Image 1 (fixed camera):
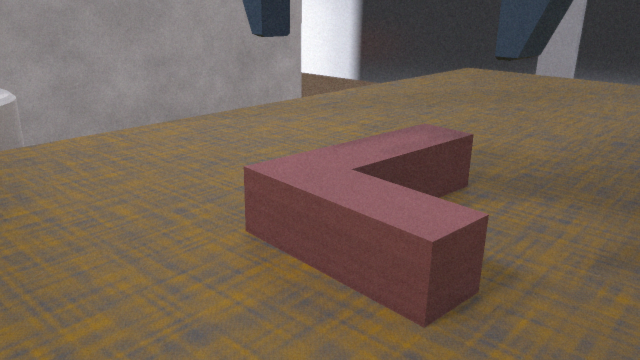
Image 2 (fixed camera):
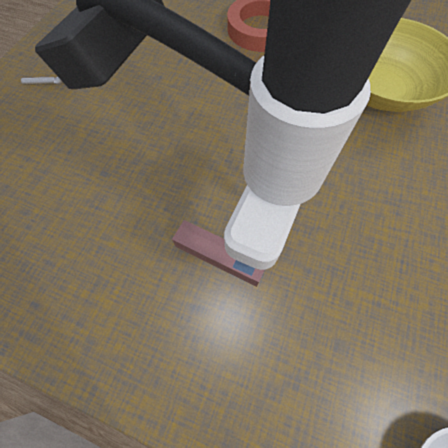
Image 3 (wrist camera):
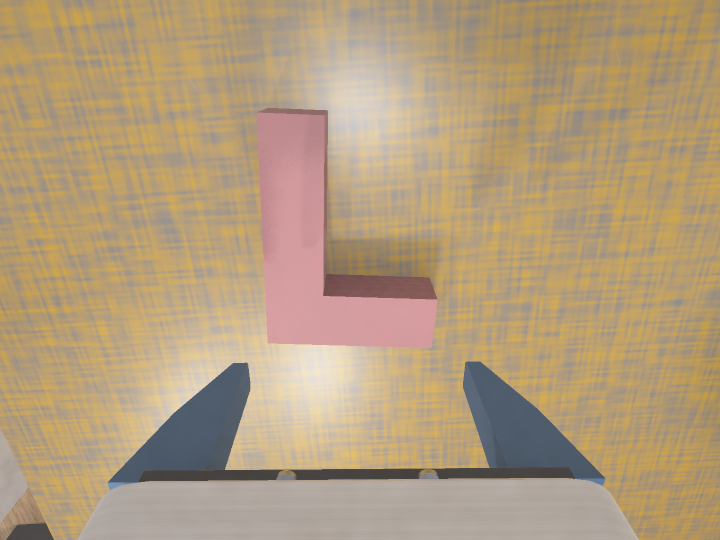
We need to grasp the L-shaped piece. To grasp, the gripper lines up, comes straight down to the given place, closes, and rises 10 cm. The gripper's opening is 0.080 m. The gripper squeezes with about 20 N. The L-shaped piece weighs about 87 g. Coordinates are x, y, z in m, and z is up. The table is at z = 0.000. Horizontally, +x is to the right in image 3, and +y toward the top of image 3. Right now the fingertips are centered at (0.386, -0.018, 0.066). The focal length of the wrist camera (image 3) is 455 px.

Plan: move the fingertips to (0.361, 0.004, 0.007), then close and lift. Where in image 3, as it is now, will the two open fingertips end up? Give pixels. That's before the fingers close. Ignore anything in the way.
(218, 259) and (387, 259)

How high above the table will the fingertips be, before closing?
0.007 m

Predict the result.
It's held firmly, and lifts cleanly.

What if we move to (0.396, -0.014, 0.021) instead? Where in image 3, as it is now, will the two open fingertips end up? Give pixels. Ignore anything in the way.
(292, 306) and (465, 305)

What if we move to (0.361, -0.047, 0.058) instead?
(200, 420) and (393, 419)

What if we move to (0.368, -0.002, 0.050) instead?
(207, 315) and (412, 314)

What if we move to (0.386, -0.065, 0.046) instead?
(269, 433) and (444, 432)

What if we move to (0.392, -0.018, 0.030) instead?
(279, 324) and (458, 323)
